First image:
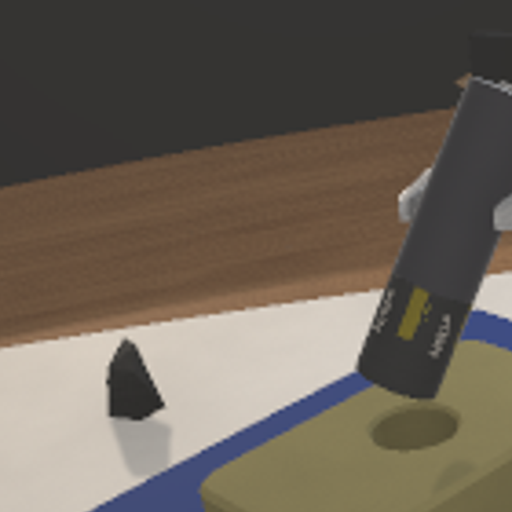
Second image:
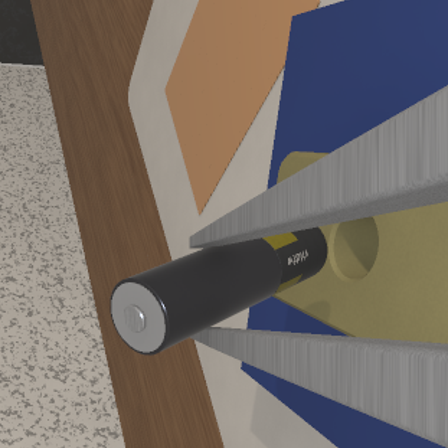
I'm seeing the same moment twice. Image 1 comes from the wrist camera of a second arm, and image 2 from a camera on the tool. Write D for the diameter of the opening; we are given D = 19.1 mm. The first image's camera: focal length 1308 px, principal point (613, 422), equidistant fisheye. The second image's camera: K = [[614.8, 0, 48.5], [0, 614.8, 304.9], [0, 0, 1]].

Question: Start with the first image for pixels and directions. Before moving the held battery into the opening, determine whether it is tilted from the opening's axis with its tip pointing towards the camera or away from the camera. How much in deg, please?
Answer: towards, 11°

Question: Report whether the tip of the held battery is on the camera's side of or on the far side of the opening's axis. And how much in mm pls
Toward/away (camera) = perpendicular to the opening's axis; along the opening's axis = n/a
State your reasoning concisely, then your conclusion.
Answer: The first image: tip at (395, 382), opening at (414, 425)
The second image: tip at (297, 247), opening at (352, 244)
Let g be the gap along the axis, d the offset away from the first image's camera, and s the offset to the right in the first image
s ≈ -2.7 mm
In the first image it looks 9.5 mm out along the axis: 0.88 g + 0.48 d = 9.5
In the second image it looks 13.9 mm out along the axis: 0.81 g - 0.44 d - 0.39 s = 13.9
Solving: g = 13.3 mm, d = -4.7 mm
Final answer: camera's side, 4.7 mm

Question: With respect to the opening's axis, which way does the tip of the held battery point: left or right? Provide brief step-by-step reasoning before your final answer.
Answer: Tip at (395, 382)
50 mm back along its center line: (483, 160)
If it were straight, that would be at (364, 155)
The difference has a component of 119.8 px right
At about 5.03 px/mm, that's 119.8 / 5.03 = 23.8 mm
Its rear end leans asin(23.8 / 50) = 28° that way, so its tip points left
Final answer: left
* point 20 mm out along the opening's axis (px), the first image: (402, 343)
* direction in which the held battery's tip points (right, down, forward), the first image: [-0.39, 0.90, 0.22]
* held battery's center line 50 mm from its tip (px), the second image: (180, 298)
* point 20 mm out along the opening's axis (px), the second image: (286, 243)
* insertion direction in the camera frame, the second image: [0.98, 0.00, 0.18]
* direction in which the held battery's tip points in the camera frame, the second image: [0.78, -0.30, 0.55]
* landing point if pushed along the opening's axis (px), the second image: (339, 248)
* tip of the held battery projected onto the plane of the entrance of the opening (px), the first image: (403, 437)

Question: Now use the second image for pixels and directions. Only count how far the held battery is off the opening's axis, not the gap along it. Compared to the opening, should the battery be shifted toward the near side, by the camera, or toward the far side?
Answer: Toward the near side, 5.2 mm.

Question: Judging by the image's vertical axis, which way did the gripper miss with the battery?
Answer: Down

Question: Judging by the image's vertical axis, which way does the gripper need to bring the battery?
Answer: Up
